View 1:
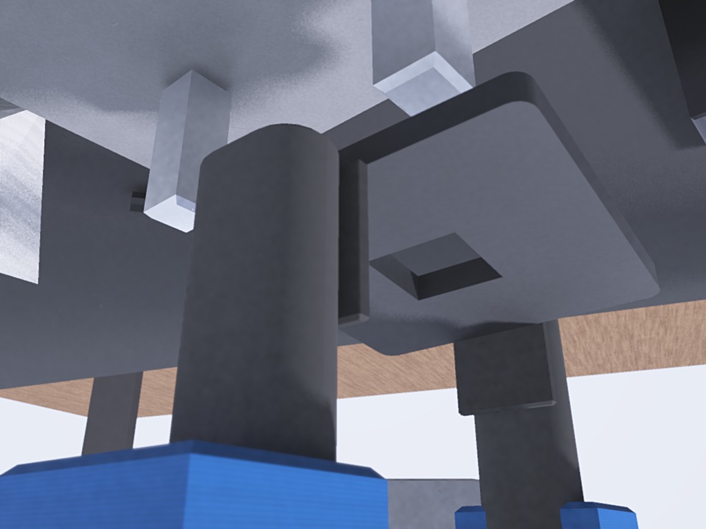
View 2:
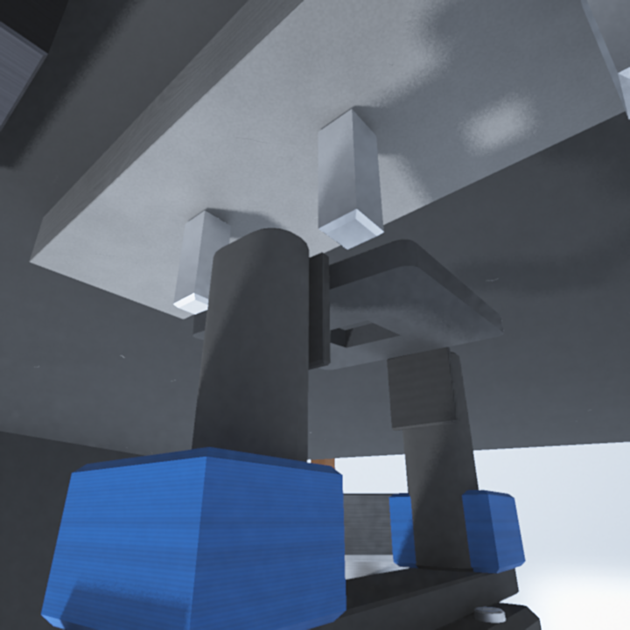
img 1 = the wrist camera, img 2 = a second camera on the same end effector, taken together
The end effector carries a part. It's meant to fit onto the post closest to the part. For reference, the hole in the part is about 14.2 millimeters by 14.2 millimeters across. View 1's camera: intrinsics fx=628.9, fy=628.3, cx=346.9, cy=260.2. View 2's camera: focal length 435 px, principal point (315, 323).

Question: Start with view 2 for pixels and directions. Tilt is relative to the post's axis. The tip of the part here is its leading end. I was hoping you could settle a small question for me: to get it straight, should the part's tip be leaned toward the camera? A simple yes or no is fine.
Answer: No

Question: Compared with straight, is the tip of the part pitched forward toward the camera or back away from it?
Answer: The tip is pitched forward toward the camera.

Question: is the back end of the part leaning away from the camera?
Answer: yes

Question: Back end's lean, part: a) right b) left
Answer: a

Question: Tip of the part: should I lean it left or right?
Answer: Right.

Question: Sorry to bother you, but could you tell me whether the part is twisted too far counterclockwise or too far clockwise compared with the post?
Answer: Clockwise

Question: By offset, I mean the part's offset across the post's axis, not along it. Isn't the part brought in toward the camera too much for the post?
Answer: Yes
